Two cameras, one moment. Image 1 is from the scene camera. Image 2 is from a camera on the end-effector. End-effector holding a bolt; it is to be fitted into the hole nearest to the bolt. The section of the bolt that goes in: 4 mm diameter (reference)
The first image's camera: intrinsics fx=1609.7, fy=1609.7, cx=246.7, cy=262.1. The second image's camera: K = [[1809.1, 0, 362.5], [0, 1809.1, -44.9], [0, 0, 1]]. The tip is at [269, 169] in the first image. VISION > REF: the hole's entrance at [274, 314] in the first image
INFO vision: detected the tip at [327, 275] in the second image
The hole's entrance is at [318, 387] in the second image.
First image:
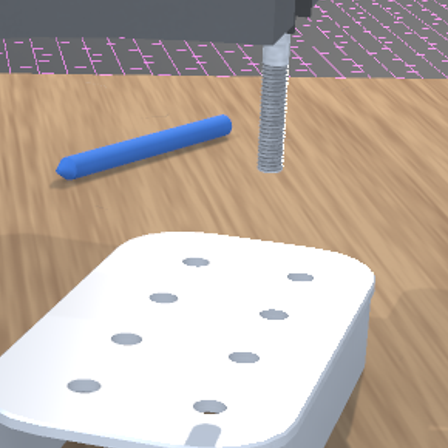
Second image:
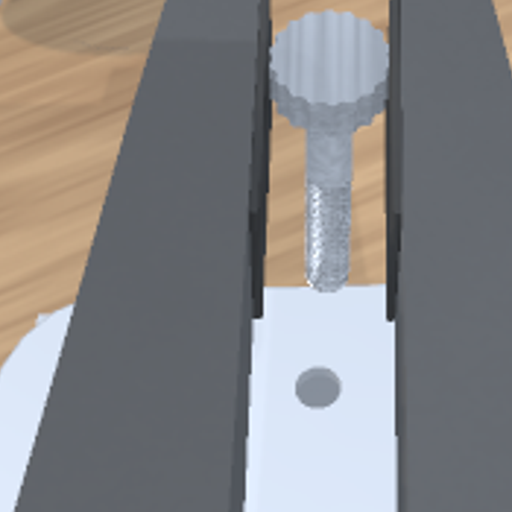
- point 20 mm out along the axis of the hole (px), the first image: [282, 192]
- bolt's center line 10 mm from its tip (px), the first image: [273, 105]
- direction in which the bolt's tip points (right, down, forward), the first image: [-0.05, 0.92, 0.39]
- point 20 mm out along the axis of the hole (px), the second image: [306, 283]
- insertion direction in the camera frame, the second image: [0.03, 0.67, 0.75]
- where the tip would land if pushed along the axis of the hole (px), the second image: [339, 402]
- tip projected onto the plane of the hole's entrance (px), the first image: [260, 317]

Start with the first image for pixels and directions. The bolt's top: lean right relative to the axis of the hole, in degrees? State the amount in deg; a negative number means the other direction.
-1

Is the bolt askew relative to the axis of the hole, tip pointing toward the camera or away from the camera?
away

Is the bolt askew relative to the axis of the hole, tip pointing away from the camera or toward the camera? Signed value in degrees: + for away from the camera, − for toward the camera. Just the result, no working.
3

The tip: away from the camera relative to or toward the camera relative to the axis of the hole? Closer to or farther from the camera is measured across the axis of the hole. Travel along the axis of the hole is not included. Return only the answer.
toward

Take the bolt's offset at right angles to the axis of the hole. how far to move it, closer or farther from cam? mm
farther, 2 mm

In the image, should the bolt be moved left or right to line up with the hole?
Right

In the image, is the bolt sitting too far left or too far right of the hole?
Left

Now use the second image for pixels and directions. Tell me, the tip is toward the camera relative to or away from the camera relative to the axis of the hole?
toward

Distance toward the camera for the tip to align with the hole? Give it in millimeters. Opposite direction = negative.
-2
